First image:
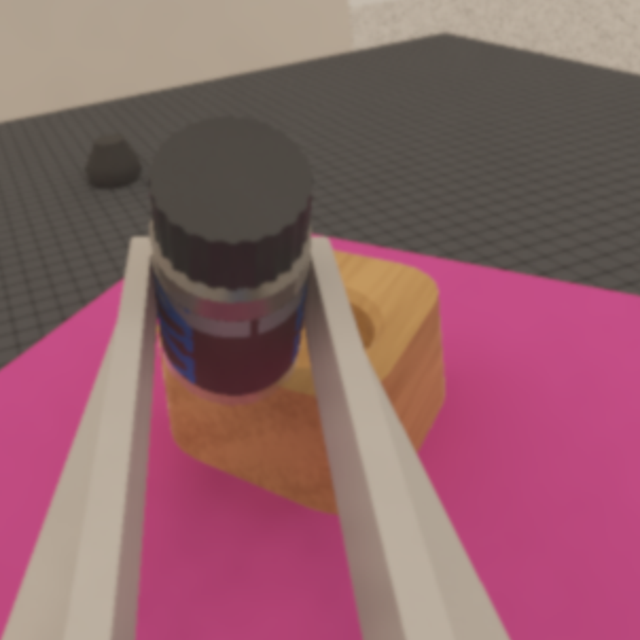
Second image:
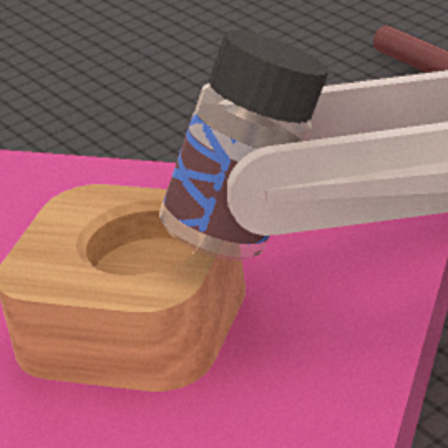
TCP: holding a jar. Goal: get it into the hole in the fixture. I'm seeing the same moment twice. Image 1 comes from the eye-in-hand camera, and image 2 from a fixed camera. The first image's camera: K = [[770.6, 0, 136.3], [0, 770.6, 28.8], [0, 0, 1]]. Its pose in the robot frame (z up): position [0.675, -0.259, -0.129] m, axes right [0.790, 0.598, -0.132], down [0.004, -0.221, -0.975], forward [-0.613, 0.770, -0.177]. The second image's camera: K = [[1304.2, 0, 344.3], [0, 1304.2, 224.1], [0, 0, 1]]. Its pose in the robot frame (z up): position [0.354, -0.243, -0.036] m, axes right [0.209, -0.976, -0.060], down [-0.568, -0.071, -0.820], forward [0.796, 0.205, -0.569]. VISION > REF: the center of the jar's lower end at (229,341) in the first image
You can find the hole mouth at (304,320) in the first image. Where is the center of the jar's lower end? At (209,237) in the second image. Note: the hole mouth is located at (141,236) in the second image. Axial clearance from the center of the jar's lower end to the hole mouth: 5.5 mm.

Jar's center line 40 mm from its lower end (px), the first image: (229,210)
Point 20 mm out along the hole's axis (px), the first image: (295,232)
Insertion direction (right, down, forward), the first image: [0.13, 0.98, 0.18]
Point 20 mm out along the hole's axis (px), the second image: (129,169)
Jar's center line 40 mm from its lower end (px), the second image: (264,86)
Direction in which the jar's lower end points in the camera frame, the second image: [-0.35, 0.88, 0.32]
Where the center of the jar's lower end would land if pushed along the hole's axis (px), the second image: (212,255)
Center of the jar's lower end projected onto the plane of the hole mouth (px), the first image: (232,366)
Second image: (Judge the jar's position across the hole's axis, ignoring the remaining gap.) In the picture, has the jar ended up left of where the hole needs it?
No
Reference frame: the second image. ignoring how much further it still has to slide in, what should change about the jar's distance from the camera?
make it farther
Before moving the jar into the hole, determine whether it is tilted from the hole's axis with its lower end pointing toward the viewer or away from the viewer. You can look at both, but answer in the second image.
Toward
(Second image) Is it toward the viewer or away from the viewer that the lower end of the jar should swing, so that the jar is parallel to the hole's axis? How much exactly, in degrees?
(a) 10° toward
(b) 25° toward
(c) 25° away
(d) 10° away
d
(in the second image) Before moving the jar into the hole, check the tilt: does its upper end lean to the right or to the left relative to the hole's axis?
Right
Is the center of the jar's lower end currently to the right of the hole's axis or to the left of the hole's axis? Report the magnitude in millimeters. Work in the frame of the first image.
Left, 15.4 mm
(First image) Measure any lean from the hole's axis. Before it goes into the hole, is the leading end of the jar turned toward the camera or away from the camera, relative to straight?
away
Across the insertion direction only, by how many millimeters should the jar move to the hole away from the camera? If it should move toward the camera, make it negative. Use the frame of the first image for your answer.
+14.6 mm
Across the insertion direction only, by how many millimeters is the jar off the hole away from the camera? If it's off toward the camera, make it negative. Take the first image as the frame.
-14.6 mm
